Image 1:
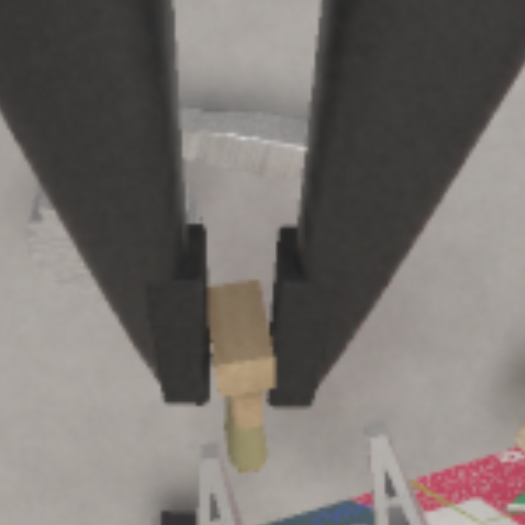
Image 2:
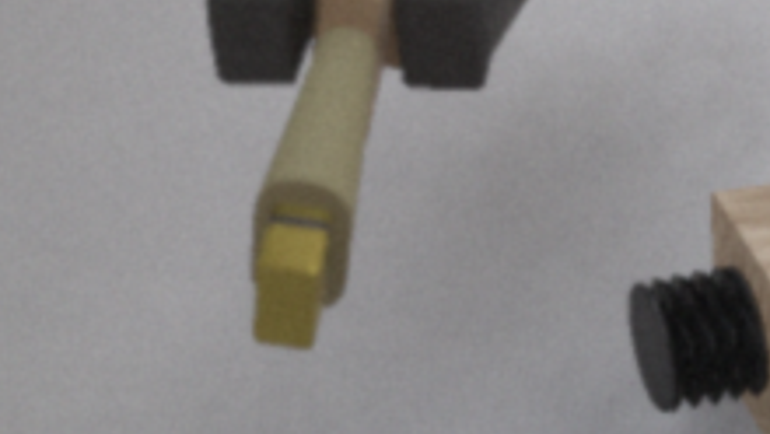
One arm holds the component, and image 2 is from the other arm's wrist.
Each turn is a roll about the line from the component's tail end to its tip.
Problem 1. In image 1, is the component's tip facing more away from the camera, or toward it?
away

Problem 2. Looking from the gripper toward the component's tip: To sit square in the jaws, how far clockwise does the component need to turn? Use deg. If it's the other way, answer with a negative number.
9

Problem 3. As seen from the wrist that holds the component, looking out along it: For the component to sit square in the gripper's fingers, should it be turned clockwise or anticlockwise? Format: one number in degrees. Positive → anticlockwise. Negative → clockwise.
-9

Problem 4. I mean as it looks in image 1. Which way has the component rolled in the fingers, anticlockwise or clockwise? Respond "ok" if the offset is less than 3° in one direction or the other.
anticlockwise
